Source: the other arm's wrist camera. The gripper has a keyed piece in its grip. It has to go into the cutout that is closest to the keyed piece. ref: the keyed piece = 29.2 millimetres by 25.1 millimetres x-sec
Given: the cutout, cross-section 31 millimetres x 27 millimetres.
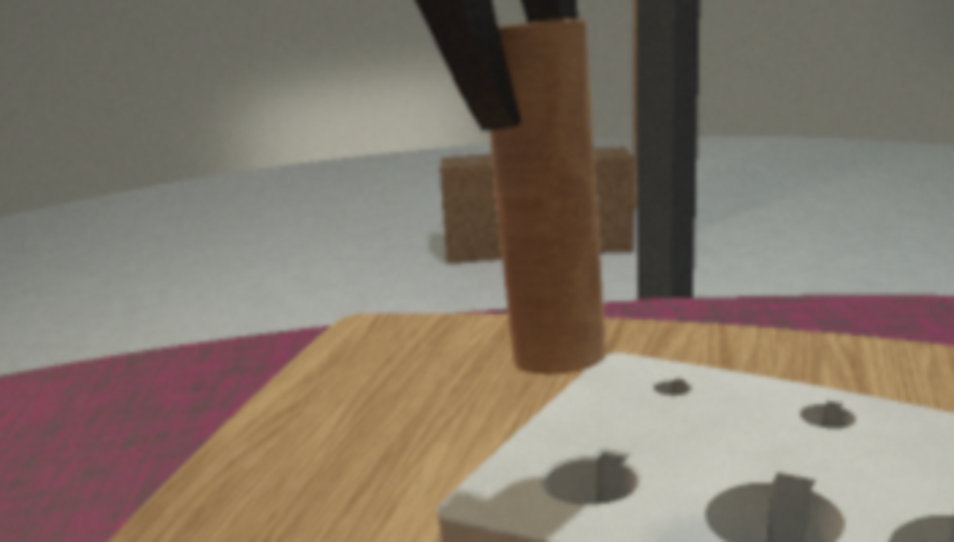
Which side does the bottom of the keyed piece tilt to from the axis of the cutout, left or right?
Right

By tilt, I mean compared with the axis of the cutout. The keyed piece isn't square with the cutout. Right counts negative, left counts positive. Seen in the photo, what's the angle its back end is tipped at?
3°

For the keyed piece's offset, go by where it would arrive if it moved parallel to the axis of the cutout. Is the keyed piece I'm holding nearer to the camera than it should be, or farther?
It's farther than it should be.

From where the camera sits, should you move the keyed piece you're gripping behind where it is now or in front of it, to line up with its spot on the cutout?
In front

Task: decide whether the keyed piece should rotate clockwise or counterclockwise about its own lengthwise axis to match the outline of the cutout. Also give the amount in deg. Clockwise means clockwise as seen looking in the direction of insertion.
Counterclockwise, 1°

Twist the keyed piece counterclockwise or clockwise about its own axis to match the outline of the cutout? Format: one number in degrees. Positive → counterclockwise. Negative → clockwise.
1

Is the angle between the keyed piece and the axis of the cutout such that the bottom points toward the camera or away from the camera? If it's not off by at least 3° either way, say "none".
none
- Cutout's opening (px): (591, 479)
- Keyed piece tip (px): (559, 356)
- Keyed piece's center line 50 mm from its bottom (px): (544, 172)
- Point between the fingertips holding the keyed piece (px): (535, 109)
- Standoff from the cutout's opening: 36.5 mm
